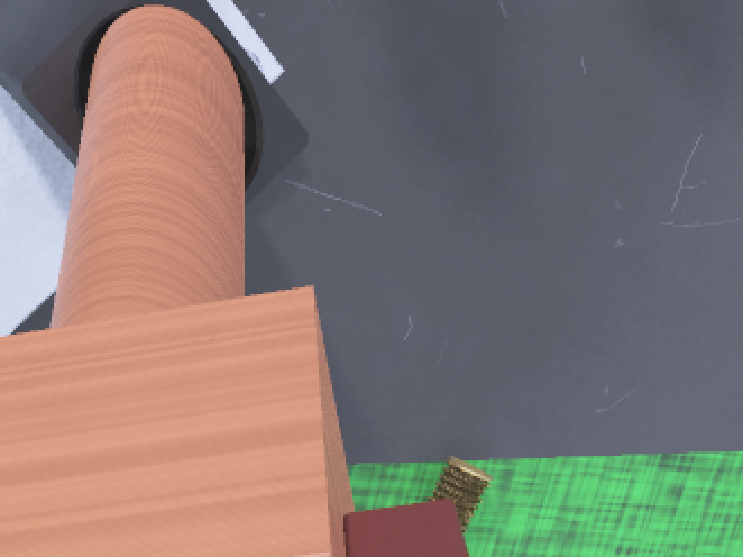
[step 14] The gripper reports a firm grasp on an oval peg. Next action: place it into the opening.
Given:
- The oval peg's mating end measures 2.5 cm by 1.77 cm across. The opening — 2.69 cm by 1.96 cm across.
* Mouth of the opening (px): (171, 114)
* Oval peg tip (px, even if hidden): (168, 104)
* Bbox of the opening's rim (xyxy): [79, 12, 258, 210]
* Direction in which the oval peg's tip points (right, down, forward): [0.00, -0.68, 0.73]
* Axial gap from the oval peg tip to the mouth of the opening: 3.9 mm
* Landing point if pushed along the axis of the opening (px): (158, 98)
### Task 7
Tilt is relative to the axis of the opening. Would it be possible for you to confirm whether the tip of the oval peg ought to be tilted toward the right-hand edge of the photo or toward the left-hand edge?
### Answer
It ought to be tilted toward the left-hand edge.
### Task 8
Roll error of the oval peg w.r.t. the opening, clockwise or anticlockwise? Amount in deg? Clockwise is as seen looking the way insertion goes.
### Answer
Clockwise, 25°
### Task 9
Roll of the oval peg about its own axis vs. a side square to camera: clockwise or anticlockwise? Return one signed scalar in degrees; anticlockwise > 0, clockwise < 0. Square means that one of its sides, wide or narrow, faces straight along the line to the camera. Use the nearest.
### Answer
17
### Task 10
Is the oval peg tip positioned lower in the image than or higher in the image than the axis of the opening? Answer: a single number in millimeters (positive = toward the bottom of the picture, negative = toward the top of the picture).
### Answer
-2.0
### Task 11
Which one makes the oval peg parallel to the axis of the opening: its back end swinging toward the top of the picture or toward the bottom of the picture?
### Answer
Up
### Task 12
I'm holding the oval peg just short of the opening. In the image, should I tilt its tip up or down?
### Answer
Down
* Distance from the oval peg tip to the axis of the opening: 2.6 mm
